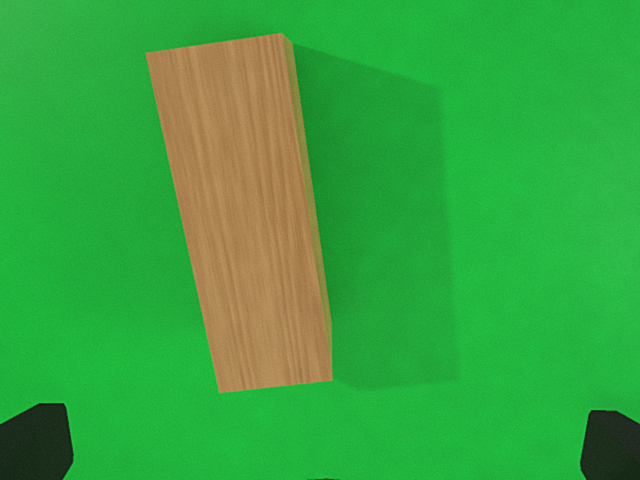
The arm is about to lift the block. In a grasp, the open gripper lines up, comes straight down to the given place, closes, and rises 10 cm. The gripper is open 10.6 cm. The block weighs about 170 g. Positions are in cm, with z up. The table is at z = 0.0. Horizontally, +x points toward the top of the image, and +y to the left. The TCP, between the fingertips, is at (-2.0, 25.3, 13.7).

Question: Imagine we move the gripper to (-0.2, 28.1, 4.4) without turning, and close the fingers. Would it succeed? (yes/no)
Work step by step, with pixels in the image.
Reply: Open fingertips: (105, 227) and (396, 230)
Their height above the table: 4.4 cm
Way in: clear.
The fingers overlap it by 0.6 cm from their tips.
Width at the pads: 4.6 cm
Once gripped, the pads press on it about 10° from head-on.
Weight: about 170 g
Center of mass: (256, 213), 0.2 cm horizontally from the middle of where it's gripped
The pads can hold that.
Answer: yes

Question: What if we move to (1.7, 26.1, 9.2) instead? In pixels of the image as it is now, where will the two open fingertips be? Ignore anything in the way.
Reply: (101, 206) and (497, 209)

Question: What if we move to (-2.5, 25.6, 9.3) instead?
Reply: (133, 349) and (501, 354)
